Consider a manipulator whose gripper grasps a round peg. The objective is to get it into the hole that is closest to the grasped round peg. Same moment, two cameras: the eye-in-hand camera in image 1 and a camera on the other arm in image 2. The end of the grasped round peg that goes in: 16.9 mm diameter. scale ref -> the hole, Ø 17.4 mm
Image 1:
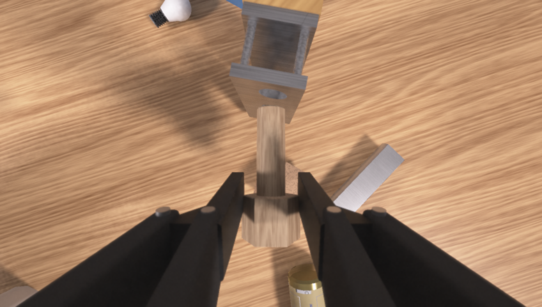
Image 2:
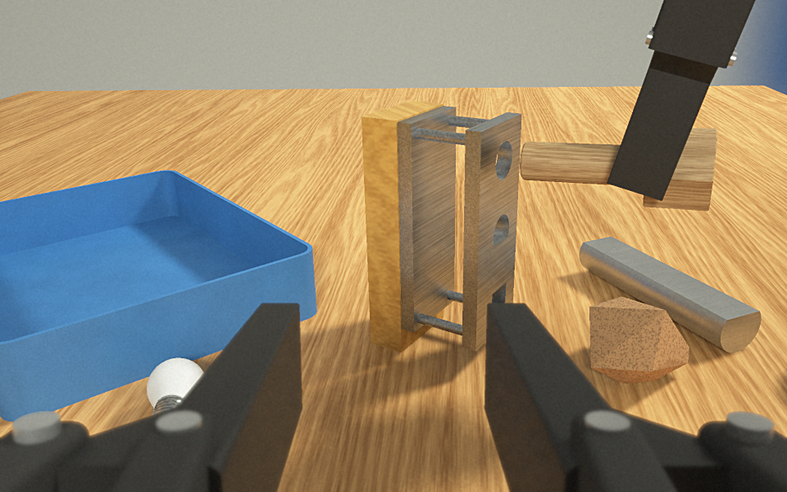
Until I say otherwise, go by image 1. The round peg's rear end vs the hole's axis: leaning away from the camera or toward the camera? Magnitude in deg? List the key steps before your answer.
If it were straight, the round peg would be seen about 76° from end-on
It's seen about 74° from end-on
Its rear end leans 76 - 74 = 2° toward the camera, so its leading end points away from the camera
Answer: toward, 2°

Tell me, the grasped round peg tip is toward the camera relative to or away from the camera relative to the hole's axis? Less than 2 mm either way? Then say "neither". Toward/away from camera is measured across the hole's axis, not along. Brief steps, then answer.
Image 1: leading end at x=270, y=108, hole at x=272, y=94
Image 2: leading end at x=523, y=160, hole at x=504, y=160
Let g be the gap along the axis, d the offset away from image 1's camera, and s the offset to the right in image 1
s ≈ 0.5 mm
In image 1 it looks 8.4 mm out along the axis: 0.96 g + 0.3 d = 8.4
In image 2 it looks -1.1 mm across the axis (down is positive): 0.97 d - 0.24 s = -1.1
Solving: g = 9.1 mm, d = -1.0 mm
Answer: neither

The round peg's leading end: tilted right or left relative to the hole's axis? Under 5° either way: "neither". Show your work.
Leading end at x=270, y=108
50 mm back along its center line: x=270, y=193
If it were straight, that would be at x=255, y=191
The difference has a component of 15.4 px right
At about 1.71 px/mm, that's 15.4 / 1.71 = 9.0 mm
Its rear end leans asin(9.0 / 50) = 10° that way, so its leading end points left
Answer: left
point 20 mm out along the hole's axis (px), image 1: x=266, y=126
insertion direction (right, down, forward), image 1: [0.18, -0.98, 0.04]
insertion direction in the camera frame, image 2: [-0.83, -0.19, 0.52]
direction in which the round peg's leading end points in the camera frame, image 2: [-0.92, -0.09, 0.38]
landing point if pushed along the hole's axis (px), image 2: x=504, y=158
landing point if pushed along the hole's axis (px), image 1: x=273, y=93
